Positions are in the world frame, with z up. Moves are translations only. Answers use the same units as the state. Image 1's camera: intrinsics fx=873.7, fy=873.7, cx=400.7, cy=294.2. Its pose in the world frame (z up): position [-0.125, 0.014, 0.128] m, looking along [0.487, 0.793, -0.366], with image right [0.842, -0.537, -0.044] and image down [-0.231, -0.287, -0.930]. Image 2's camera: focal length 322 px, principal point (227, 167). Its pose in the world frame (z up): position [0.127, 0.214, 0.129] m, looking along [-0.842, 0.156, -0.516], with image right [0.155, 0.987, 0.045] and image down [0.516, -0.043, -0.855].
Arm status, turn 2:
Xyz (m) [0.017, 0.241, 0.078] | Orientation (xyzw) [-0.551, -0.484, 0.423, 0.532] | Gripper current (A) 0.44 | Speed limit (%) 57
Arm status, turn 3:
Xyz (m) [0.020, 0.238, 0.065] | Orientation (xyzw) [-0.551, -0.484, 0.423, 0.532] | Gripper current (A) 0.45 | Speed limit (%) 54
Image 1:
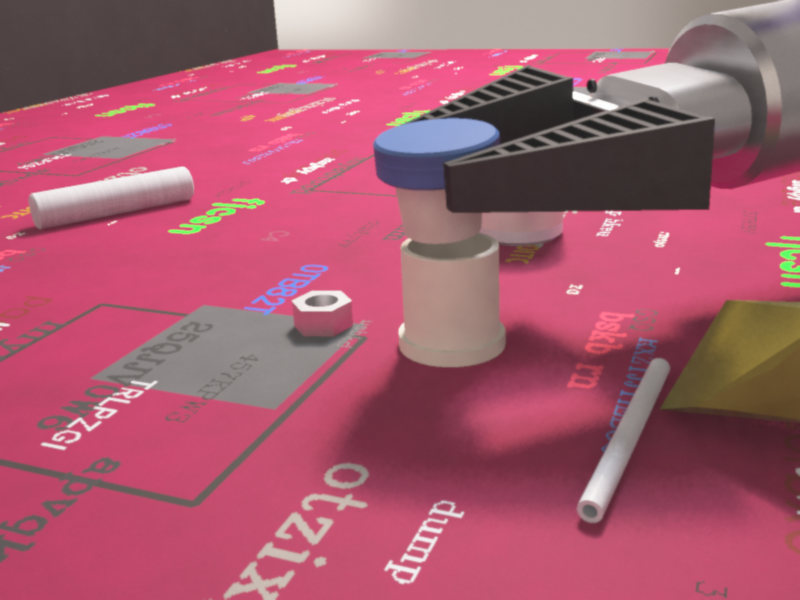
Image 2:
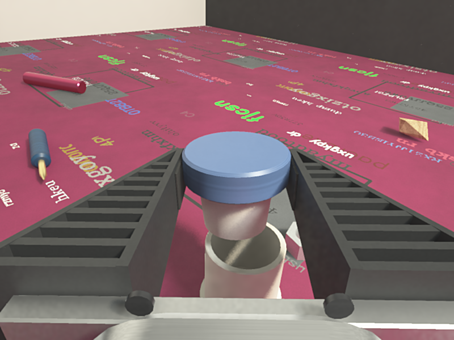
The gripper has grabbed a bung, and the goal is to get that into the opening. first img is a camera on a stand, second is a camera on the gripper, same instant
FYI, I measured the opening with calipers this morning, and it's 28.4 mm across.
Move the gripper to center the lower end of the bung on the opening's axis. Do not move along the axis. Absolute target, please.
[0.025, 0.242, 0.065]
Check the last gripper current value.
0.45 A
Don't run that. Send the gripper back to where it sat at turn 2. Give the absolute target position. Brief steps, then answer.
Now at [0.020, 0.238, 0.065]
Move by [-0.003, 0.003, 0.013]
x: 0.020 - 0.003 = 0.017
y: 0.238 + 0.003 = 0.241
z: 0.065 + 0.013 = 0.078
Final answer: [0.017, 0.241, 0.078]
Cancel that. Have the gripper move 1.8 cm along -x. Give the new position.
[0.002, 0.238, 0.065]
